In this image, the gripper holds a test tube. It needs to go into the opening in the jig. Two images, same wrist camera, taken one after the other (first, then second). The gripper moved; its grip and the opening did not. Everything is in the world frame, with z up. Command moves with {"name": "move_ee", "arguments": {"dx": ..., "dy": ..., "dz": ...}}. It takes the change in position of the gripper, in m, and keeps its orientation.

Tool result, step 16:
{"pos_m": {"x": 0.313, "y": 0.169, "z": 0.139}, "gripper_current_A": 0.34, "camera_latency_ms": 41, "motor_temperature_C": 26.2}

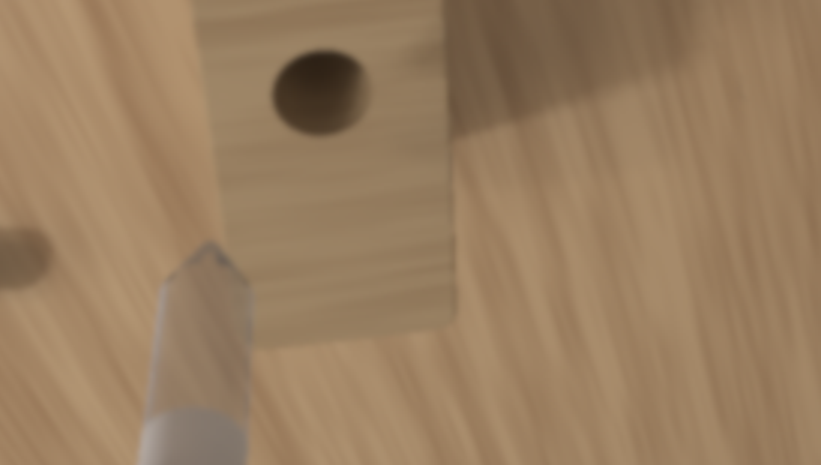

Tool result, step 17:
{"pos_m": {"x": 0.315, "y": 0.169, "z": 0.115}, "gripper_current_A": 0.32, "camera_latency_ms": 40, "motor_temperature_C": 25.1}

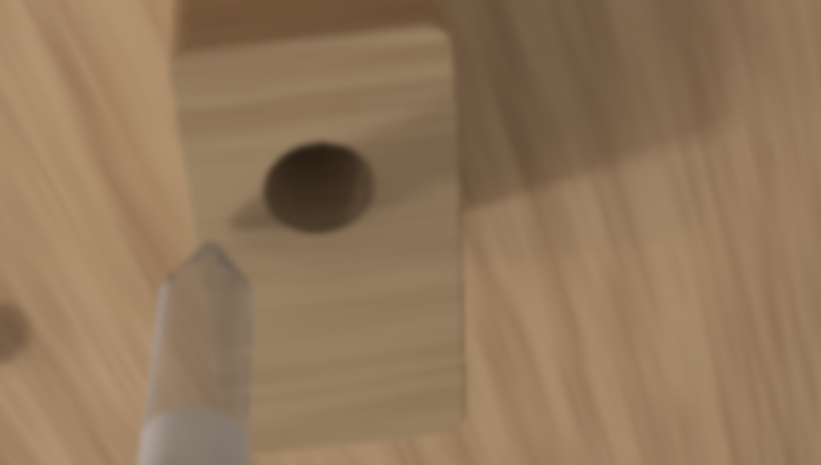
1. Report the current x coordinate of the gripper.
0.315
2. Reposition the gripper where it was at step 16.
{"name": "move_ee", "arguments": {"dx": -0.002, "dy": 0.000, "dz": 0.024}}
